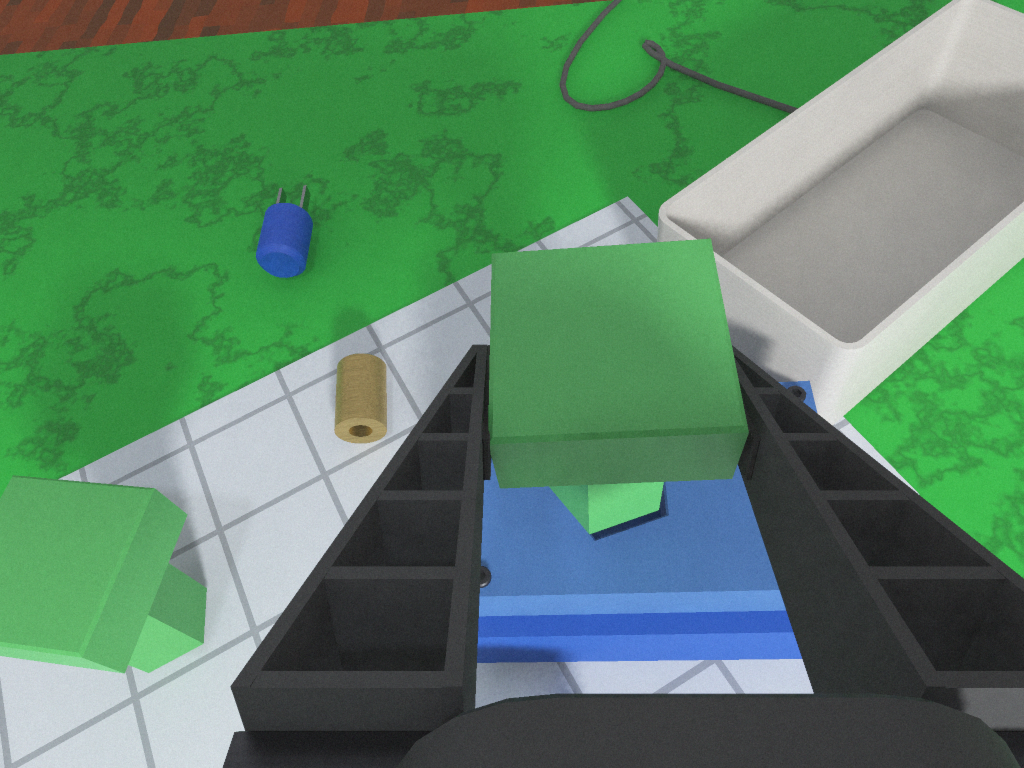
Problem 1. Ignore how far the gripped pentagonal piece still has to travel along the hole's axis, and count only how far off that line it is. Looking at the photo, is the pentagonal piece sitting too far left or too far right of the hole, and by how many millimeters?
Too far left, 2.0 mm

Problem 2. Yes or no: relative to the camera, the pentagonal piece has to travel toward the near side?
No
